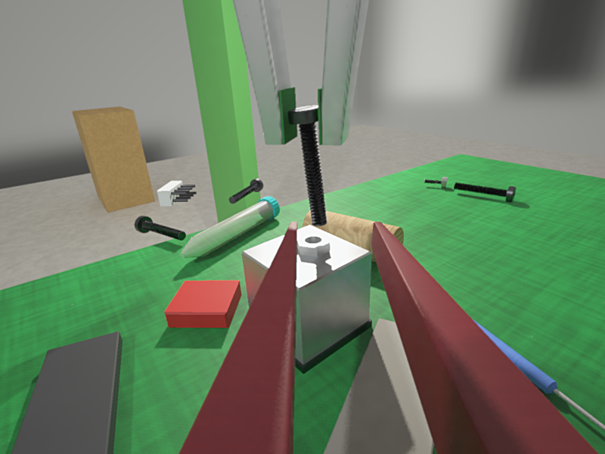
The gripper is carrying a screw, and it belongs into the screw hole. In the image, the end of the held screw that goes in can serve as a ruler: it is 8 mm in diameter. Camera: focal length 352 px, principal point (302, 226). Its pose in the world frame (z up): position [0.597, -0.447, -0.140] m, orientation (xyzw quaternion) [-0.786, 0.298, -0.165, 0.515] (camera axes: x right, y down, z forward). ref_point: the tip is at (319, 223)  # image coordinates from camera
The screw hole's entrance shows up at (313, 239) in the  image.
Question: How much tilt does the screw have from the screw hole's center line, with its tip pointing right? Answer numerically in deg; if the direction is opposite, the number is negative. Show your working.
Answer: Tip at (319, 223)
50 mm back along its center line: (306, 117)
If it were straight, that would be at (316, 116)
The difference has a component of 10.4 px left
At about 2.34 px/mm, that's 10.4 / 2.34 = 4.4 mm
Its back end leans asin(4.4 / 50) = 5° that way, so its tip points right
Answer: 5

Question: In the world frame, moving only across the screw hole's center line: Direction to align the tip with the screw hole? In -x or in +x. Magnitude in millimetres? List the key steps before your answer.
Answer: Move right ≈ -3.4 mm, along [0.75, -0.66, 0.00]
Move away from the camera ≈ -3.2 mm, along [0.66, 0.75, 0.00]
x: -3.4 × 0.75 + -3.2 × 0.66 = -4.7 mm
Answer: -x, 4.7 mm

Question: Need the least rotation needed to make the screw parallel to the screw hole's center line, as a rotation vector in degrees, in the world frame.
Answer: [3, 4, 0]

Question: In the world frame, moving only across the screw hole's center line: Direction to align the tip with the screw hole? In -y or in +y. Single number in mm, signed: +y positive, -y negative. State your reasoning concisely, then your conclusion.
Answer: Move right ≈ -3.4 mm, along [0.75, -0.66, 0.00]
Move away from the camera ≈ -3.2 mm, along [0.66, 0.75, 0.00]
y: -3.4 × -0.66 + -3.2 × 0.75 = -0.2 mm
Answer: -0.2

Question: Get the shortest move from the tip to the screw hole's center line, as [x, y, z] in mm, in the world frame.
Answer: [-4.7, -0.2, 0.0]

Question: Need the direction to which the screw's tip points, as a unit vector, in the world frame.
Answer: [0.07, -0.06, -1.00]

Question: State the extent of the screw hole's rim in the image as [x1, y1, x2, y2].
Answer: [304, 236, 322, 244]

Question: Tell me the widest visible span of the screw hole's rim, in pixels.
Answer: 18 px

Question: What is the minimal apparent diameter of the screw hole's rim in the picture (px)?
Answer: 8 px

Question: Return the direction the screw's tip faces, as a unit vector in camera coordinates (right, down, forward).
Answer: [0.14, 0.90, 0.41]

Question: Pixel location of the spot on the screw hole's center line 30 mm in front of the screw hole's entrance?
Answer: (310, 180)

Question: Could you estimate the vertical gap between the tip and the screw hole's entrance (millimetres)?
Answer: 7.3 mm

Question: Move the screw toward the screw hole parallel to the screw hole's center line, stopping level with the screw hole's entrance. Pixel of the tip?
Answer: (320, 236)
